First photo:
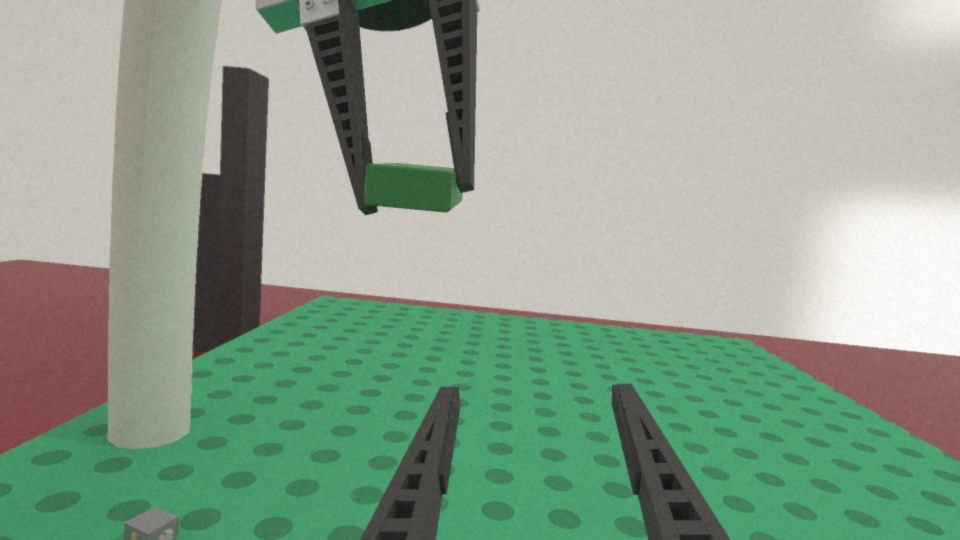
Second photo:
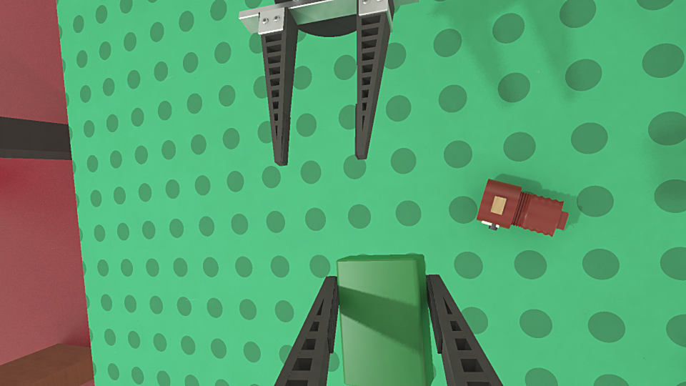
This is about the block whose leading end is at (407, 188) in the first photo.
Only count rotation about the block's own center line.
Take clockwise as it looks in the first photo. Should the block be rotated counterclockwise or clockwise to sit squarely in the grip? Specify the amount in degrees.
18° counterclockwise
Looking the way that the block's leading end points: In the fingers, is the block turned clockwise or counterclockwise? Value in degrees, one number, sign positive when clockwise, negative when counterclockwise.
-18
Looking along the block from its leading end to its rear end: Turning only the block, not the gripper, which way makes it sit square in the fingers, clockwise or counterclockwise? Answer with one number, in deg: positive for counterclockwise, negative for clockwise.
18
